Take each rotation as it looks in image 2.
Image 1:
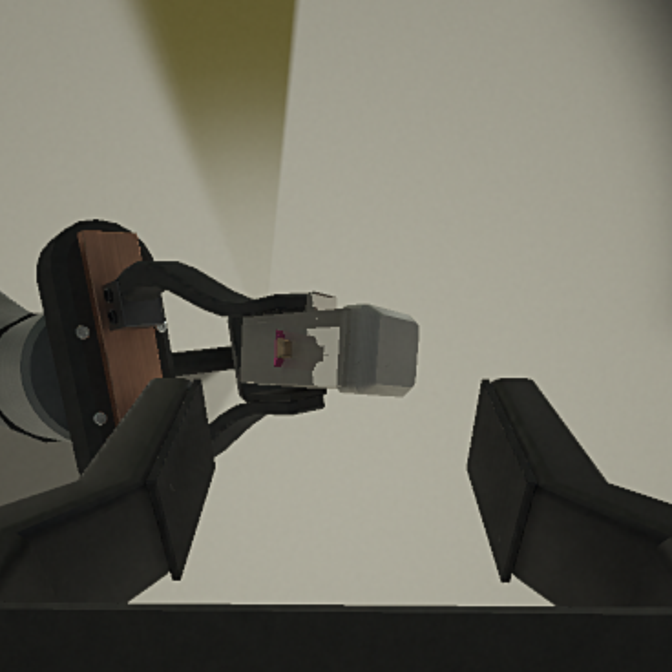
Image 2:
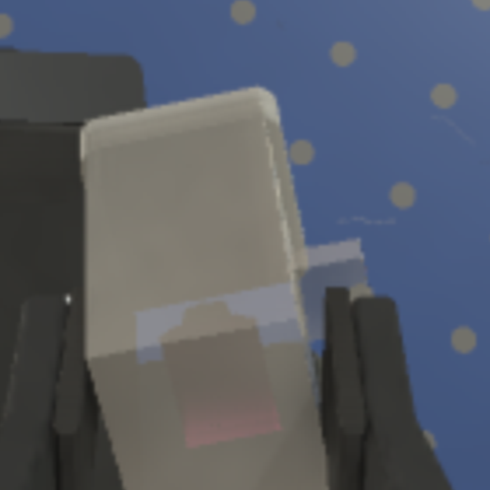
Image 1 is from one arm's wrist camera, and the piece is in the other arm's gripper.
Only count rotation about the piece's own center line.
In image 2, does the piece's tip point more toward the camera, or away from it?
Away
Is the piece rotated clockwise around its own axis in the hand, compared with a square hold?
No
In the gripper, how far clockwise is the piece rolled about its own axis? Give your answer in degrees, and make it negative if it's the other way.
-11
